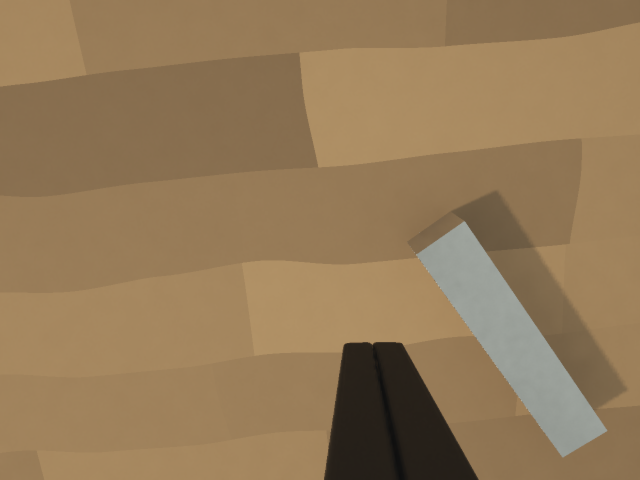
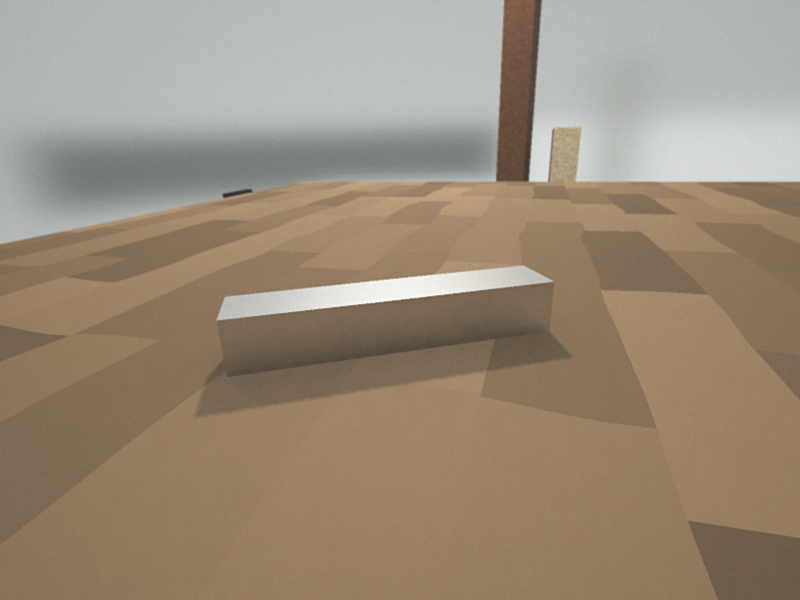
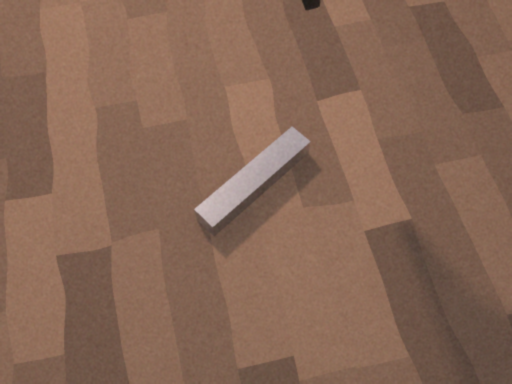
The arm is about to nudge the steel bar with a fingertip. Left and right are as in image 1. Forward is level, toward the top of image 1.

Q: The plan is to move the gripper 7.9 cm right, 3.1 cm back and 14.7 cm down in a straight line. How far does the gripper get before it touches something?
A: About 13.9 cm
